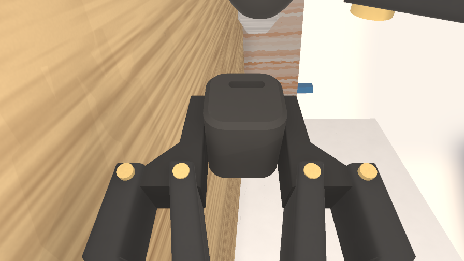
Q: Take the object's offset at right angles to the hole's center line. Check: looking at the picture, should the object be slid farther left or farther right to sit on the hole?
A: Farther left

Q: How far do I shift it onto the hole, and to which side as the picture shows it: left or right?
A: 2 mm to the left

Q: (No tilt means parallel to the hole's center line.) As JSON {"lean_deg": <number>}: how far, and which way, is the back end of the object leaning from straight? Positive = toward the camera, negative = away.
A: {"lean_deg": 6.6}

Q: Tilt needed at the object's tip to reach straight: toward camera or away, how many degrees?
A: Toward, 6.6°
